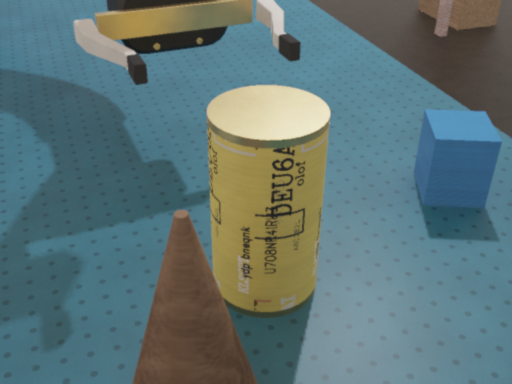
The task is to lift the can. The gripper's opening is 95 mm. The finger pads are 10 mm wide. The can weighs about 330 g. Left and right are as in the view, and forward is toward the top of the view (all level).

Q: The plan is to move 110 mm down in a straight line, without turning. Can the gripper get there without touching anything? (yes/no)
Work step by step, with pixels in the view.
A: Path of the gripper's tip: (221, 62) to (224, 205)
Height above the table: 122 mm to 12 mm
After 95 mm, the body of the gripper hits the table at (210, 149).
Answer: no
